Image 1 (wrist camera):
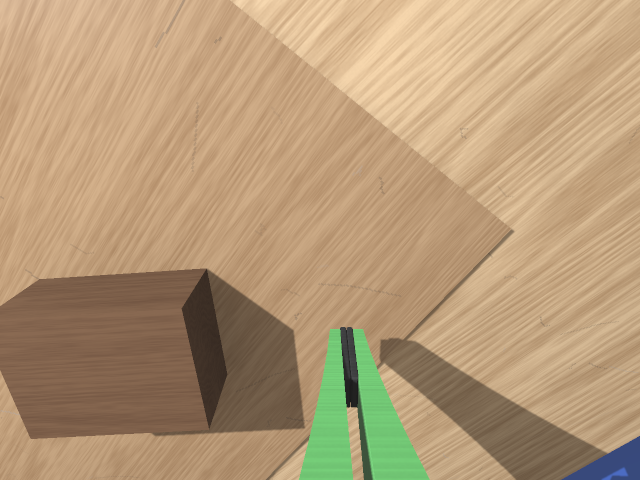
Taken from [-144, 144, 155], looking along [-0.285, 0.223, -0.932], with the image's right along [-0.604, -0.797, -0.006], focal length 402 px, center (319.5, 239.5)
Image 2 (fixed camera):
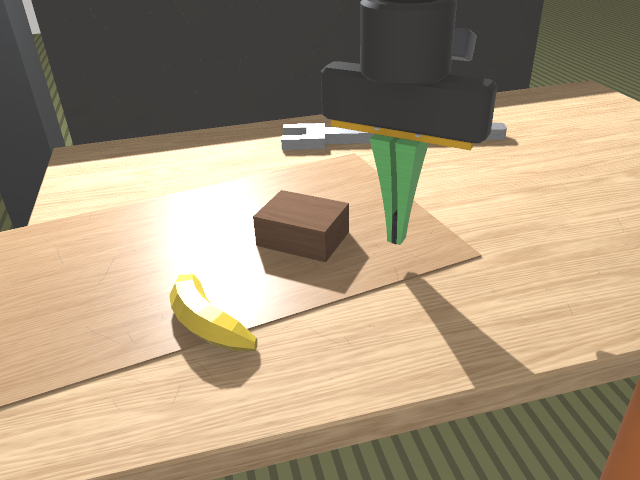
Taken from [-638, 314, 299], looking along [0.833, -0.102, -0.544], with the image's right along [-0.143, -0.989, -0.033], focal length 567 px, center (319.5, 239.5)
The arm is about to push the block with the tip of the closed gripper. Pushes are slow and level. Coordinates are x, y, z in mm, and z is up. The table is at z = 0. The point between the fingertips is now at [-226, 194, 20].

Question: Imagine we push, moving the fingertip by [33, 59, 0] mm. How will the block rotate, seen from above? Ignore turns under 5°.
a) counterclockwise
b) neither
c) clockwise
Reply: b
